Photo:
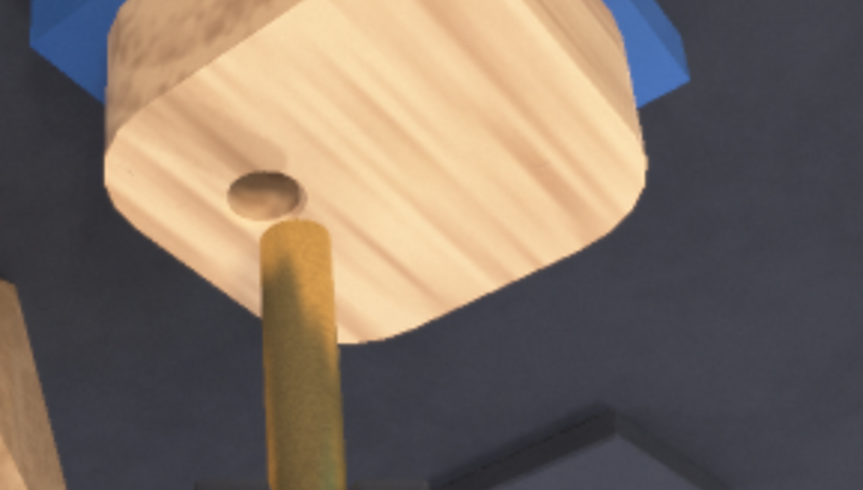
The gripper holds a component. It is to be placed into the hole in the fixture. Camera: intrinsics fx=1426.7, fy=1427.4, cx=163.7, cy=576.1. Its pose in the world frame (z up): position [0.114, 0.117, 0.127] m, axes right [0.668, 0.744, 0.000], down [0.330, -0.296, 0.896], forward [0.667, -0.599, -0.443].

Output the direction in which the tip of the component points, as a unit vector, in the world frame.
[0.00, 0.00, -1.00]
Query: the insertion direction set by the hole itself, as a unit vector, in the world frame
[0.00, 0.00, -1.00]
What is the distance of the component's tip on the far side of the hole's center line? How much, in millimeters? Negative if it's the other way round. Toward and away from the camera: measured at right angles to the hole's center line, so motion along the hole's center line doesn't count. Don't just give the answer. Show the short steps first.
Tip at (294, 242), hole at (263, 201)
Gap along the axis ≈ 7.5 mm
Pushed straight in, it lands at (292, 185)
Its miss has a component of 13.3 px toward the camera
Scale that way ≈ 6.45 px/mm
Offset = 13.3 / 6.45 = 2.1 mm
=> -2.1
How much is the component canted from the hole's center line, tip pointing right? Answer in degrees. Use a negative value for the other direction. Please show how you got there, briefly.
Tip at (294, 242)
20 mm back along its center line: (303, 407)
If it were straight, that would be at (303, 407)
The difference has a component of 0.0 px left
At about 10.43 px/mm, that's 0.0 / 10.43 = 0.0 mm
Its back end leans asin(0.0 / 20) = 0° that way
=> 0
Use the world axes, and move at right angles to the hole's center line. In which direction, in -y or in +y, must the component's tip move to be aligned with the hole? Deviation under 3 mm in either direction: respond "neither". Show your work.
Move right ≈ -3.1 mm, along [0.59, 0.81, 0.00]
Move away from the camera ≈ 2.1 mm, along [0.81, -0.59, 0.00]
y: -3.1 × 0.81 + 2.1 × -0.59 = -3.8 mm
=> -y
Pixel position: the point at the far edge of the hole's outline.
(265, 225)
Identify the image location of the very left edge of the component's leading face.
(259, 245)
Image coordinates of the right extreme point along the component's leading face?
(331, 240)
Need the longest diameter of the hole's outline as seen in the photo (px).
74 px
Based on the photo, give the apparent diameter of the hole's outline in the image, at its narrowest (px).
50 px
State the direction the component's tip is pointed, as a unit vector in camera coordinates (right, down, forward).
[0.00, -0.90, 0.44]
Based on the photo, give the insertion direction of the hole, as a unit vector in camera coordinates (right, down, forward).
[0.00, -0.90, 0.44]
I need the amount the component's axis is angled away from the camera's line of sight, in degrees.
51°
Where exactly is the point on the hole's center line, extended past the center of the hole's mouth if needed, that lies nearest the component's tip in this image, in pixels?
(265, 257)
